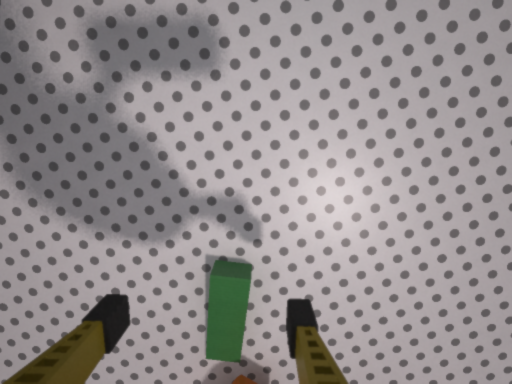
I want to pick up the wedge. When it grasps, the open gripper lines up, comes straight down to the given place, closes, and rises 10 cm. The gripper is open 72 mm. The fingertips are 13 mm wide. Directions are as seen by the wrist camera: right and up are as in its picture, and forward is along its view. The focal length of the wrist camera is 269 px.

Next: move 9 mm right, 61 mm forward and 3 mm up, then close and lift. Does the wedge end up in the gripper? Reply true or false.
true

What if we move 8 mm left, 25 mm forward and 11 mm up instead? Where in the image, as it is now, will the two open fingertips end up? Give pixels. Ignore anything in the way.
(135, 269) and (266, 273)

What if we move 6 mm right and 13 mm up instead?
(142, 282) and (299, 286)

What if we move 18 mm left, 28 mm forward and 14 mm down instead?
(121, 313) and (249, 316)

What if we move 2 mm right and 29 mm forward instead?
(157, 287) and (284, 290)

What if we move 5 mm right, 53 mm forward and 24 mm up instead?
(175, 237) and (285, 240)

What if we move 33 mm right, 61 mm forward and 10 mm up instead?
(219, 257) and (324, 259)
